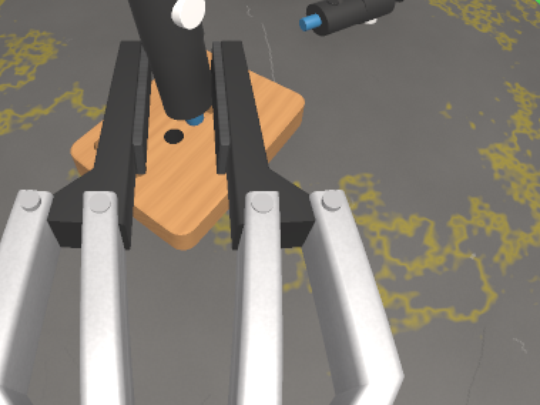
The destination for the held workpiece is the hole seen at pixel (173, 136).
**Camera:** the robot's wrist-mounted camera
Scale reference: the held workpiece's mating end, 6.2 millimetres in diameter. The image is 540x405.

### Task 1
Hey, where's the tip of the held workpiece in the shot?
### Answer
(194, 119)

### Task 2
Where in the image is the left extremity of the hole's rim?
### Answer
(163, 137)

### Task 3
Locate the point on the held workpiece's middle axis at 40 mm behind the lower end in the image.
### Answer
(166, 15)

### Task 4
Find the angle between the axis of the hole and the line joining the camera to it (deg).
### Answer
41.0°

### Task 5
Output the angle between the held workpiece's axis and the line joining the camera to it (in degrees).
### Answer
45.3°

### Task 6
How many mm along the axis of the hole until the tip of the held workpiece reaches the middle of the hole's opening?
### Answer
12 mm

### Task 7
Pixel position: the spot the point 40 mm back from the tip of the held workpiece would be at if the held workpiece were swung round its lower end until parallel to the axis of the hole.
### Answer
(186, 15)

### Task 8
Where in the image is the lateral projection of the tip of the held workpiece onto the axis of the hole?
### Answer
(170, 112)

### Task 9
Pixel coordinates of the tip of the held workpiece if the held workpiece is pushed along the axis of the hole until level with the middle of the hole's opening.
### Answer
(196, 143)

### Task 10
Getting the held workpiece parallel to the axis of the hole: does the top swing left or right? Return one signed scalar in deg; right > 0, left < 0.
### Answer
7.5

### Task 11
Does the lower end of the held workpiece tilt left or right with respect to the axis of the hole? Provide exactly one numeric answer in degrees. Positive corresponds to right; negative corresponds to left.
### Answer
7.5

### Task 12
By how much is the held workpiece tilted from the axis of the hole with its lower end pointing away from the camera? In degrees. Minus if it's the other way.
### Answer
-2.3

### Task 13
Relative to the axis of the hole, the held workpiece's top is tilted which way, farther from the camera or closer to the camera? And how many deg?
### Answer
Farther, 2.3°

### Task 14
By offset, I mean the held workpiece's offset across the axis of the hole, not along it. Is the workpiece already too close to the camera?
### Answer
Yes

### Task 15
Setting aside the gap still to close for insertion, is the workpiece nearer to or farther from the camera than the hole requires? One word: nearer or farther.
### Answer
nearer

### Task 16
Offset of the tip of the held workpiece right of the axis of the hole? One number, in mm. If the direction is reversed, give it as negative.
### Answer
8

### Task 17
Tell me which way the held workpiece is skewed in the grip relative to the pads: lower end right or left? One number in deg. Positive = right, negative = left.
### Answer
11.8
